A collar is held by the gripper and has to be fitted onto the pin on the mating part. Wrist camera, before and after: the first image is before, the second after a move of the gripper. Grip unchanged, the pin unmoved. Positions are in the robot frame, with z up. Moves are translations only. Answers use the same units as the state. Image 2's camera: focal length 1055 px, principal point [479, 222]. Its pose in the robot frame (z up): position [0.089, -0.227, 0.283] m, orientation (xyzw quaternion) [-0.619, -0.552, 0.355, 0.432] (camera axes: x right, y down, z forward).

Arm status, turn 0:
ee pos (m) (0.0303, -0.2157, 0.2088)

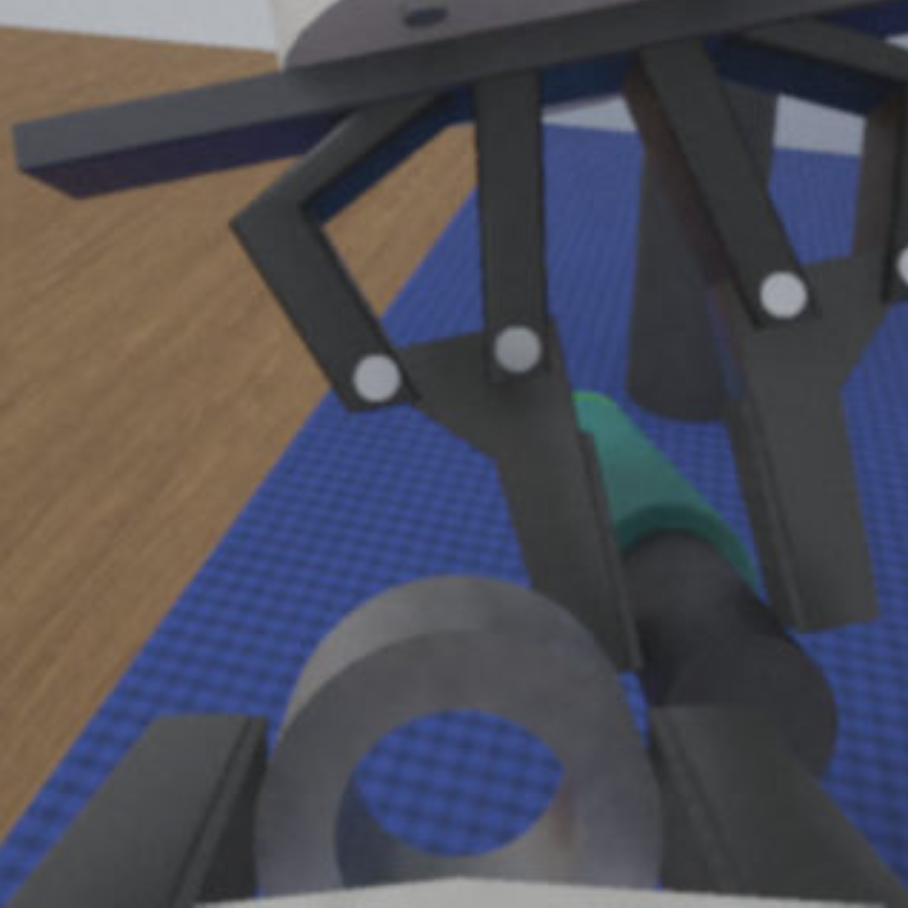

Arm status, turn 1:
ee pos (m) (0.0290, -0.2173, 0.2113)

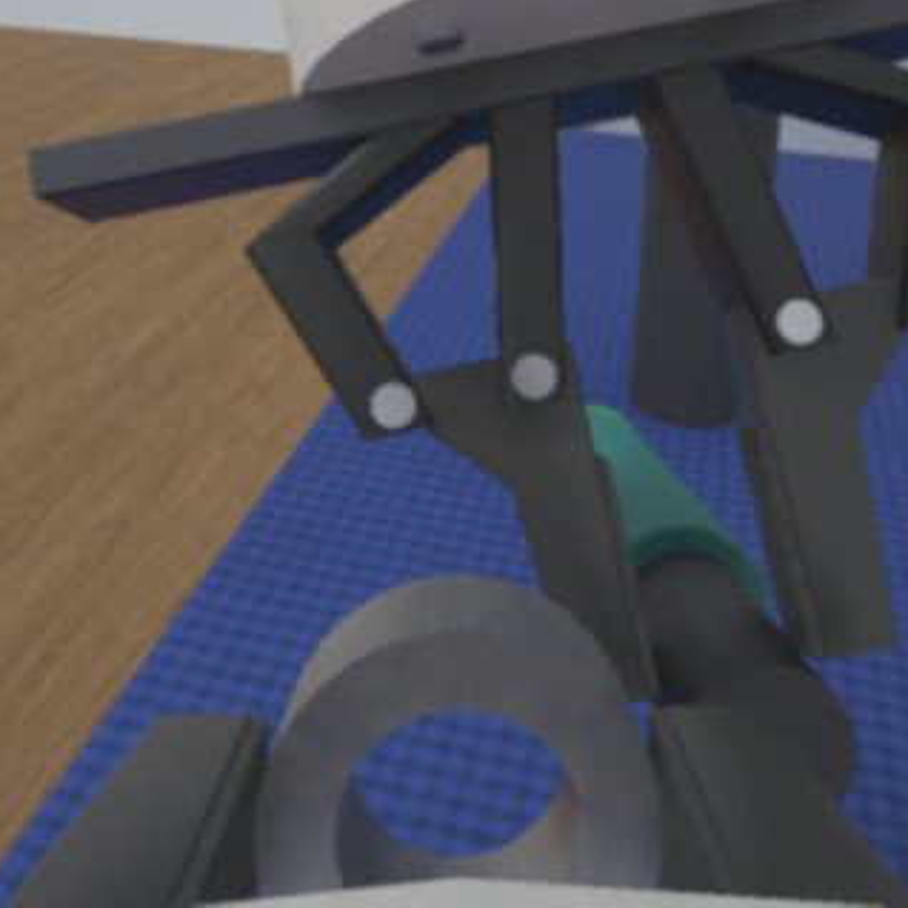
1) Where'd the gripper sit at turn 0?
(0.0303, -0.2157, 0.2088)
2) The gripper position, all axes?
(0.0290, -0.2173, 0.2113)
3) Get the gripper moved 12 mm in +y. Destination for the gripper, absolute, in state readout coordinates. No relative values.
(0.0290, -0.2053, 0.2113)
